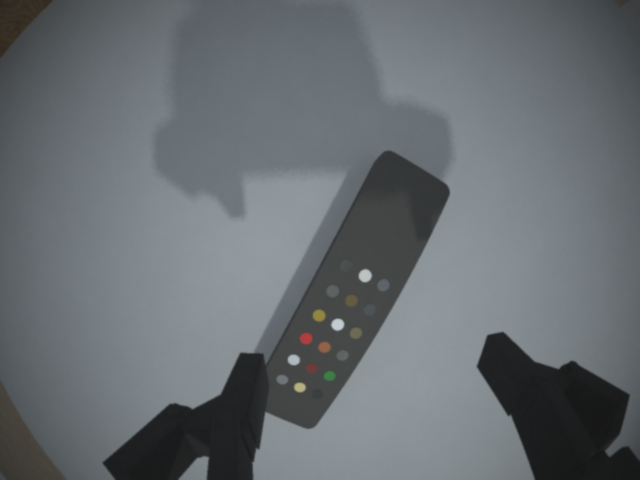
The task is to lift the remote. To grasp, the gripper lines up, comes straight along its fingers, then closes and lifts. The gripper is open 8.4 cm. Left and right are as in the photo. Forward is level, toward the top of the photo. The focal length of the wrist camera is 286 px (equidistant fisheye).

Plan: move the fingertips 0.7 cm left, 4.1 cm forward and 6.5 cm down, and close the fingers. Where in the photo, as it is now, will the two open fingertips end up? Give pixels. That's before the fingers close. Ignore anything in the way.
(271, 245) and (418, 240)

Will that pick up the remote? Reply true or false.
false

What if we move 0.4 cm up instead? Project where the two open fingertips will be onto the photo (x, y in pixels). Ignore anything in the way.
(264, 376) and (486, 355)

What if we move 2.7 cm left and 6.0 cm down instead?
(237, 317) and (384, 313)

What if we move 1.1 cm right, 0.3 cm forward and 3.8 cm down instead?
(300, 327) and (462, 315)
